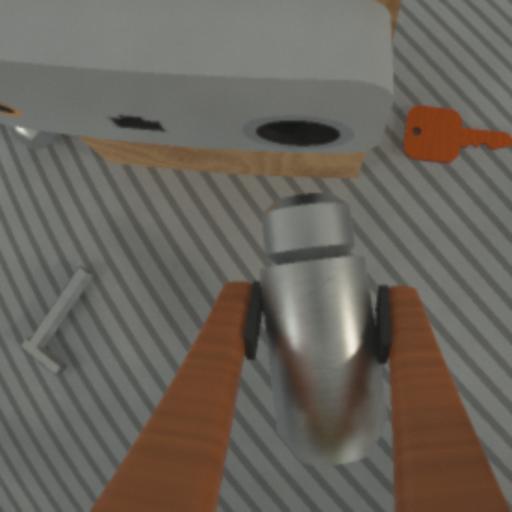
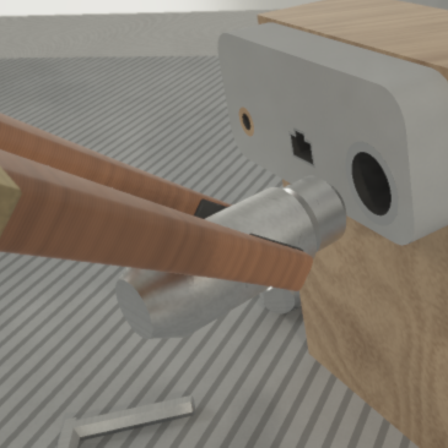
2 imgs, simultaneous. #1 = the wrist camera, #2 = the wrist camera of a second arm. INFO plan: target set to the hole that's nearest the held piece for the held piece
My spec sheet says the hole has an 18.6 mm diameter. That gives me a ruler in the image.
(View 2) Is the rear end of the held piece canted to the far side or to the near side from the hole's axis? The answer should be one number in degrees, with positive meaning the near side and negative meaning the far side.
8
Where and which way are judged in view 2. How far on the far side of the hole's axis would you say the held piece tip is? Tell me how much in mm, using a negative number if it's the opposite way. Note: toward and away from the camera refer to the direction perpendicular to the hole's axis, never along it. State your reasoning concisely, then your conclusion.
View 2: tip at (329, 204), hole at (371, 183)
View 1: tip at (303, 199), hole at (298, 134)
Let g be the gap along the axis, d the offset away from view 2's camera, and s the offset downward in view 2
s ≈ 0.9 mm
In view 2 it looks 12.0 mm out along the axis: 0.87 g + 0.49 d = 12.0
In view 1 it looks 1.9 mm across the axis (right is positive): -0.85 d + 0.53 s = 1.9
Solving: g = 14.7 mm, d = -1.7 mm
Answer: -1.7
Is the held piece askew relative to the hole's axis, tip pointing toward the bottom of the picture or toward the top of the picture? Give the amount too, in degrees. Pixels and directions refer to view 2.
5° up
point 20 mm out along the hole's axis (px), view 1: (293, 223)
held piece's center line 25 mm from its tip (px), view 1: (318, 316)
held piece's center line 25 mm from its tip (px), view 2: (251, 246)
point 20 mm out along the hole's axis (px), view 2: (307, 209)
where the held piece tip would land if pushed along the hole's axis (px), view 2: (375, 185)
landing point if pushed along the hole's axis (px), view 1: (307, 134)
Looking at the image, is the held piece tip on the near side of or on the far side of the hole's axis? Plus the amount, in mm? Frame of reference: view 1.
0.1 mm to the near side
